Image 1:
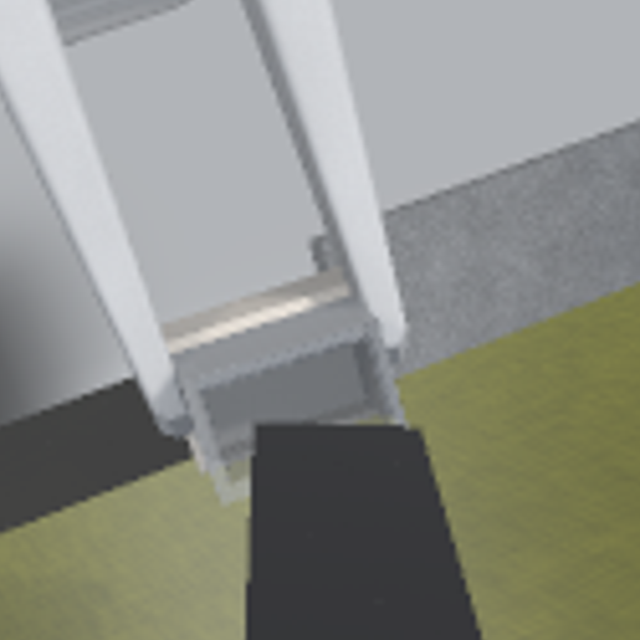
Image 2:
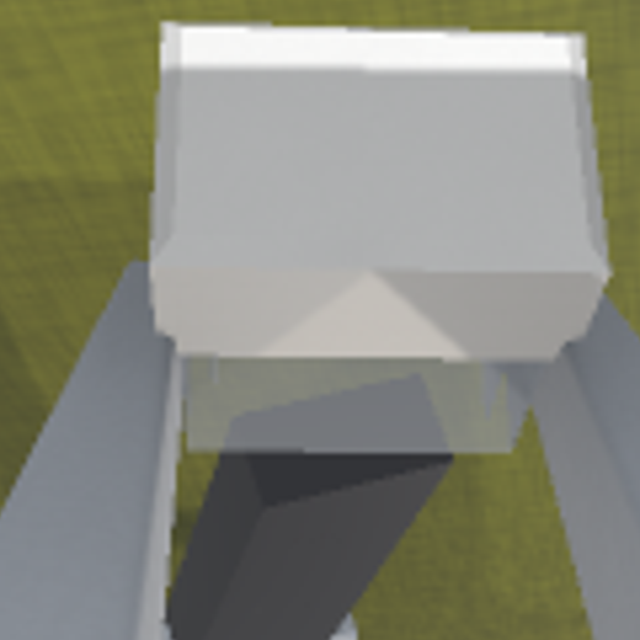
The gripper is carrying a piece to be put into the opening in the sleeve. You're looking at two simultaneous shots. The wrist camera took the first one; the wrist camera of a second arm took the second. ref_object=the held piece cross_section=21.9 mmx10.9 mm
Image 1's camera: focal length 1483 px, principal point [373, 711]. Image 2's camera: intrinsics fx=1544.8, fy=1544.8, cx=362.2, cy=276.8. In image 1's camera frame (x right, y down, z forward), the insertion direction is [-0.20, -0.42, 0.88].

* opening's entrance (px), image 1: [299, 413]
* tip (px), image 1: [335, 464]
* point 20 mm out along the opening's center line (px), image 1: [322, 450]
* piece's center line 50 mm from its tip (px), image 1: [353, 619]
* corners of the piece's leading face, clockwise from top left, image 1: [253, 421], [420, 426], [415, 505], [252, 500]
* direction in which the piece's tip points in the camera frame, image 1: [-0.06, -0.47, 0.88]
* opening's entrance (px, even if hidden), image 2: [348, 360]
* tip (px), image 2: [345, 438]
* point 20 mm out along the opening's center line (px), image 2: [336, 445]
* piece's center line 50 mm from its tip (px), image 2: [268, 585]
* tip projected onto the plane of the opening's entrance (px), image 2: [358, 345]
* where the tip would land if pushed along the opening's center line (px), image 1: [308, 422]

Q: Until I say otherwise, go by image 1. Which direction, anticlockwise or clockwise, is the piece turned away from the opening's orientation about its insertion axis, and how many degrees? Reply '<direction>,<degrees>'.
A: clockwise,18.0

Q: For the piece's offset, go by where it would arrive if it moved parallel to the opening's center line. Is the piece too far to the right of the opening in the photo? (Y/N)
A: Y

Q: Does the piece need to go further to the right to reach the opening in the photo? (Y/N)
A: N

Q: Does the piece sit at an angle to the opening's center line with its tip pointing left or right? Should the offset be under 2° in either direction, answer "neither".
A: right

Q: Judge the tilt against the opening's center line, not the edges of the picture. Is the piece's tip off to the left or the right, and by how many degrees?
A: The right, 8.2°

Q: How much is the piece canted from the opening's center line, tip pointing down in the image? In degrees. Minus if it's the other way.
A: -2.3

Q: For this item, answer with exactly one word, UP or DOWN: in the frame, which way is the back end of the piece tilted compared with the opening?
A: DOWN

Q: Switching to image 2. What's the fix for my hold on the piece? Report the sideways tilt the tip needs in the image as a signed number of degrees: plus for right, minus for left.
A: -8.4°

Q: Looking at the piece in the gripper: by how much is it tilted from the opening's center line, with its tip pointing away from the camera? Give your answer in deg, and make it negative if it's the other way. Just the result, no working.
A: 1.2
